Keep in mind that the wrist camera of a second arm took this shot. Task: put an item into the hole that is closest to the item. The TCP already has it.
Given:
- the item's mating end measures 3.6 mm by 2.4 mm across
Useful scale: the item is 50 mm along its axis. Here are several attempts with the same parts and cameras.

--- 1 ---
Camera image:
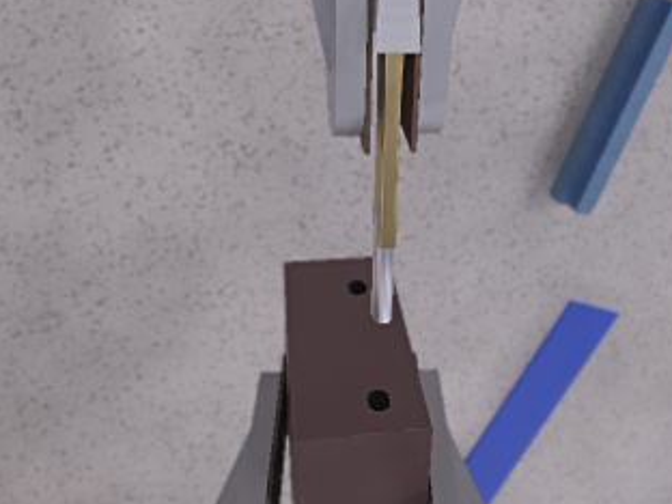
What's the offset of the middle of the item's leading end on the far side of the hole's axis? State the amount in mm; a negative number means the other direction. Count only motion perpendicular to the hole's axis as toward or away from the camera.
0.0

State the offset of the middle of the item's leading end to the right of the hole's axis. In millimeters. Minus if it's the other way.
0.0
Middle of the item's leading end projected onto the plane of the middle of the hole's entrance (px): [378, 400]

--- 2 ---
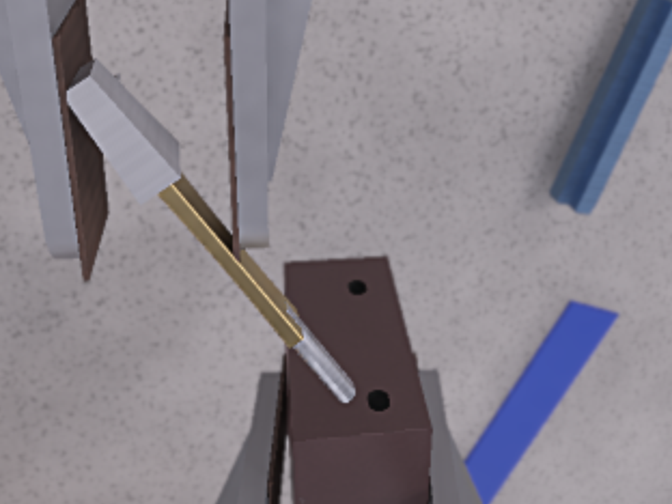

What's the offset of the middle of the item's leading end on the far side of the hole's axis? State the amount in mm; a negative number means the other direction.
-5.3

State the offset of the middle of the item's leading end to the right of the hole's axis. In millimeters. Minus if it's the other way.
-4.1
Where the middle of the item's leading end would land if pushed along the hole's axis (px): [346, 429]

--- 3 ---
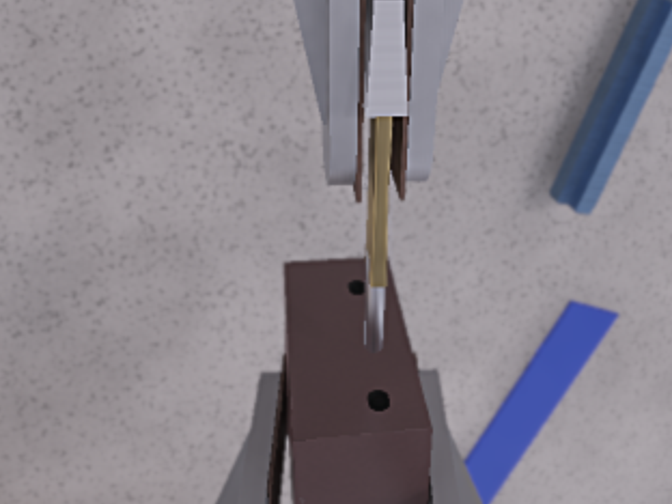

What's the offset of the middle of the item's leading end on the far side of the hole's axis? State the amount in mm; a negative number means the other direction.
6.1

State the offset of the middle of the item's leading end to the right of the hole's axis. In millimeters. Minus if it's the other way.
-1.0
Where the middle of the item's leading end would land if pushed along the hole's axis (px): [372, 369]

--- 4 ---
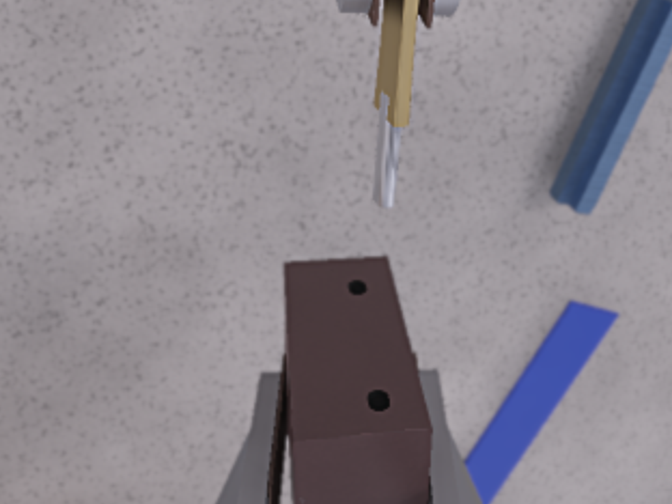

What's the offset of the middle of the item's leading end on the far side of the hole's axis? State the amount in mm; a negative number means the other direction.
5.8

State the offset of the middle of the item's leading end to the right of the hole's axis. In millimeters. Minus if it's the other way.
-0.2
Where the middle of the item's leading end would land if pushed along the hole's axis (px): [377, 370]
